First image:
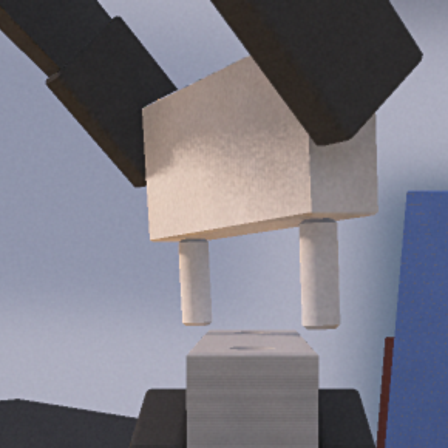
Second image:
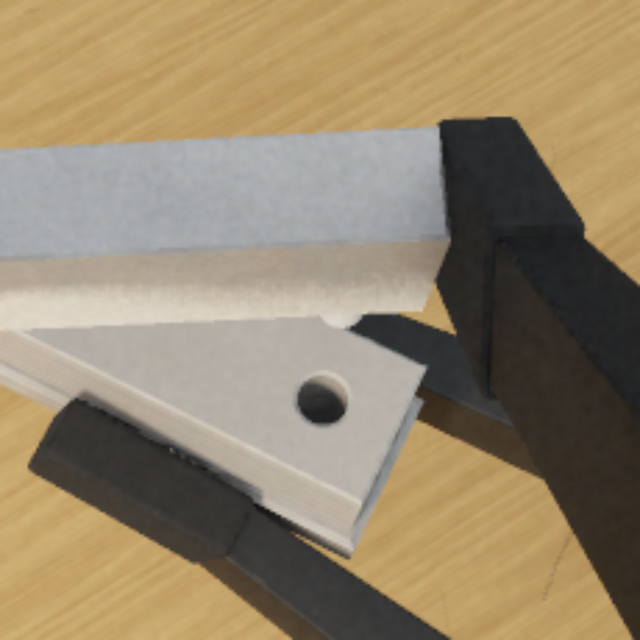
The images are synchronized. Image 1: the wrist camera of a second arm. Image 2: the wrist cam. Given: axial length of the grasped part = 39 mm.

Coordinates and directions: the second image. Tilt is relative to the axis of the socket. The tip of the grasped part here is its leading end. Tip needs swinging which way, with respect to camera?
Toward the camera.
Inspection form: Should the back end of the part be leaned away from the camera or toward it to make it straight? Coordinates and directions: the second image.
The back end should be leaned 2.0° away from the camera.
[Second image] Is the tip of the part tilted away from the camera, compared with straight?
Yes
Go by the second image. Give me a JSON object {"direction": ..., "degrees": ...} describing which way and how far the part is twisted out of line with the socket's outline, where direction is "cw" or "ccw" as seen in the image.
{"direction": "ccw", "degrees": 29.2}
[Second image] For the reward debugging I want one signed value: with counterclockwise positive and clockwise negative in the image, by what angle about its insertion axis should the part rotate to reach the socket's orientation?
-29.2°
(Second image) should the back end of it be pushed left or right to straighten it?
right
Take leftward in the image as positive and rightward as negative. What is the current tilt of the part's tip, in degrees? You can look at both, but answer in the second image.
-1.6°
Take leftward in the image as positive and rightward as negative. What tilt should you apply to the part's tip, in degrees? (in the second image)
1.6°
